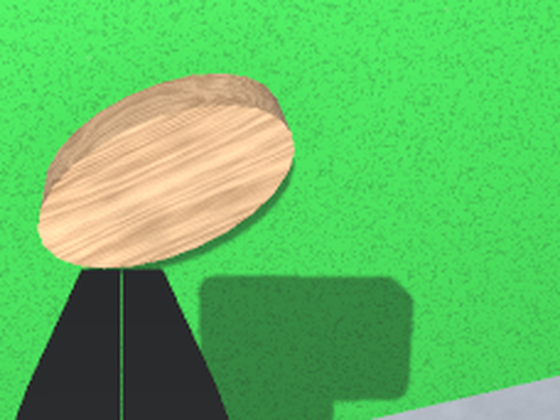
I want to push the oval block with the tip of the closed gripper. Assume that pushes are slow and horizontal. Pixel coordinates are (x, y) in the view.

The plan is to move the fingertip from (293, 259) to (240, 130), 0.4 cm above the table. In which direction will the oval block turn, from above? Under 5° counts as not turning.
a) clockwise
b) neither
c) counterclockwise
c
